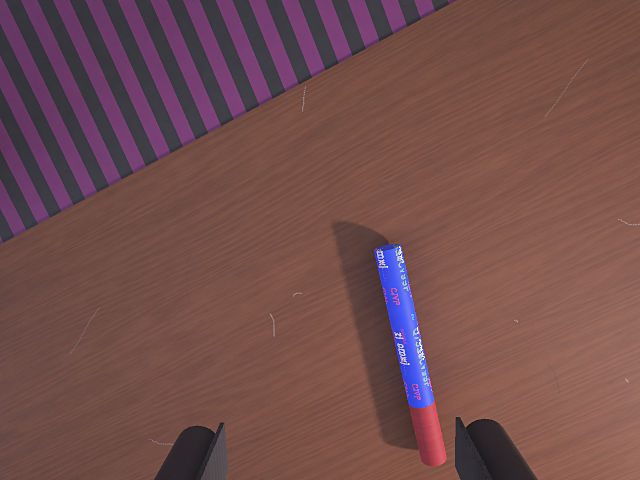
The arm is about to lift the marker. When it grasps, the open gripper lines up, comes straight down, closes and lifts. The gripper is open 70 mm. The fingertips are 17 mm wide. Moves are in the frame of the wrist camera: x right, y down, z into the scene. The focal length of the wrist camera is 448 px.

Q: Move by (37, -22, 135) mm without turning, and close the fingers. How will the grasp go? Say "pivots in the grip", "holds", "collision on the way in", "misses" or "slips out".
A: holds

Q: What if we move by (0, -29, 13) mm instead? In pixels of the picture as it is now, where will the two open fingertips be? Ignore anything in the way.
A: (234, 343) and (443, 337)

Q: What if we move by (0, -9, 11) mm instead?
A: (233, 403) and (445, 398)

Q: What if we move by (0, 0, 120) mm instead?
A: (269, 350) and (391, 347)
